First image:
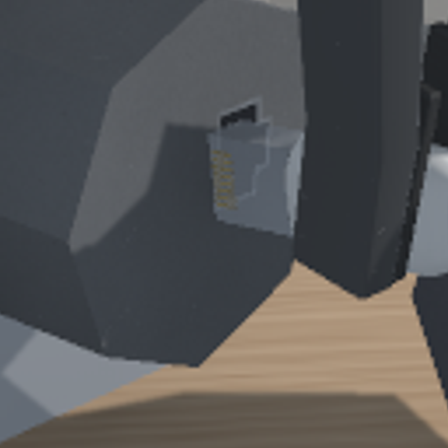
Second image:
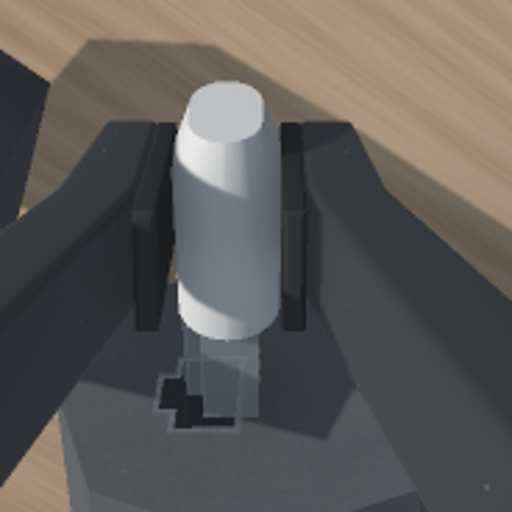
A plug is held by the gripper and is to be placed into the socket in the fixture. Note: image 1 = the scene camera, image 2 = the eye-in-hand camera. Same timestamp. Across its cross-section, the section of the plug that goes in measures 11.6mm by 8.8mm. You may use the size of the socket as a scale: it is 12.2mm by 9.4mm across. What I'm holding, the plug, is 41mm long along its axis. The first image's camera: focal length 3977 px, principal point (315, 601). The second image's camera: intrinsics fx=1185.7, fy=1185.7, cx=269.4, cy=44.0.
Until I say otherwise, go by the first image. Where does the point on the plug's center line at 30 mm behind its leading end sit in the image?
(405, 206)
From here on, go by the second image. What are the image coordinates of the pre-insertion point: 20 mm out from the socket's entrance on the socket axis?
(198, 256)
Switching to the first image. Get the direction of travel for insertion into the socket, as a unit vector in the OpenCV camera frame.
[-0.77, -0.34, 0.54]
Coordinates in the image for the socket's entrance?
(237, 153)
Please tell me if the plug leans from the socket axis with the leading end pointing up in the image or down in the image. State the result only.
Down
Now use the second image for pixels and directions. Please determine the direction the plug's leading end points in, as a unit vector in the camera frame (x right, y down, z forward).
[0.00, 0.84, 0.53]
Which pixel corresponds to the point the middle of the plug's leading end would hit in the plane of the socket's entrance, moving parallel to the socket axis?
(232, 387)
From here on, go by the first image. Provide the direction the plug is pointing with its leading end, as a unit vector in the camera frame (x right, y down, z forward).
[-0.75, -0.22, 0.63]
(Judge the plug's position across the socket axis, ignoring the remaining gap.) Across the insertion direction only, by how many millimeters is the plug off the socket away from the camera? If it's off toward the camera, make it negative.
-2 mm
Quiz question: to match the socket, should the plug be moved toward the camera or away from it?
Away from it
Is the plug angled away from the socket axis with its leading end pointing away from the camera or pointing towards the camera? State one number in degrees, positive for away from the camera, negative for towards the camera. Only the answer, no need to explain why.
5.9
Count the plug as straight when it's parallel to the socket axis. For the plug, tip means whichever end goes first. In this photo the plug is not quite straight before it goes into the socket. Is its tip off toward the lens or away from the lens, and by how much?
Away from the lens, 5.9°
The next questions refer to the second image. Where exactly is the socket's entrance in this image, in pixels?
(208, 393)
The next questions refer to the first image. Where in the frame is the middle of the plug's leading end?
(228, 169)
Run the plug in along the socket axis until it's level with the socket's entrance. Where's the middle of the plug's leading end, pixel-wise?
(222, 167)
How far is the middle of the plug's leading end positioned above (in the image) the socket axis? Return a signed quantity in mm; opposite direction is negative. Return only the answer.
-2
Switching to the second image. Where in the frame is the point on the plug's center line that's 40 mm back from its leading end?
(225, 117)
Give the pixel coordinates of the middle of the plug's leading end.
(232, 380)
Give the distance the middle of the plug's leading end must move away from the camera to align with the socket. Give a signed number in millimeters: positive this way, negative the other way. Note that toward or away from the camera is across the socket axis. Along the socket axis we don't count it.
-1
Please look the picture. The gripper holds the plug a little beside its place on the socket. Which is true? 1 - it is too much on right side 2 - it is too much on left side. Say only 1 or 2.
1
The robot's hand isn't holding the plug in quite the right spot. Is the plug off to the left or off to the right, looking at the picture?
It's off to the right.
